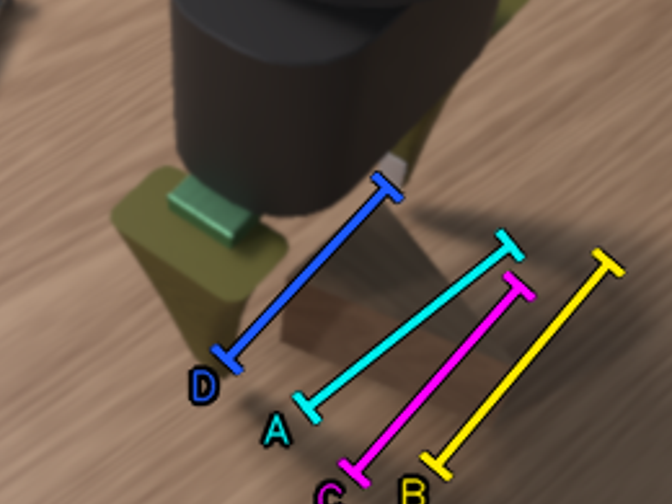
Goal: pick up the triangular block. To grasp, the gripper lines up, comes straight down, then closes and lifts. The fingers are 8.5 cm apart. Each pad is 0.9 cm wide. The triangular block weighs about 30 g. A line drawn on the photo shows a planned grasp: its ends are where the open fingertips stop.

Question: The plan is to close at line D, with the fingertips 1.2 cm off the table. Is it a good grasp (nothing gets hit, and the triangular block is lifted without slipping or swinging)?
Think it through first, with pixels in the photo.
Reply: Open fingertips: (226, 359) and (387, 187)
Way in: clear.
The fingers overlap it by 2.3 cm from their tips.
They only catch its edge, so the first finger pushes it aside.
Answer: No.
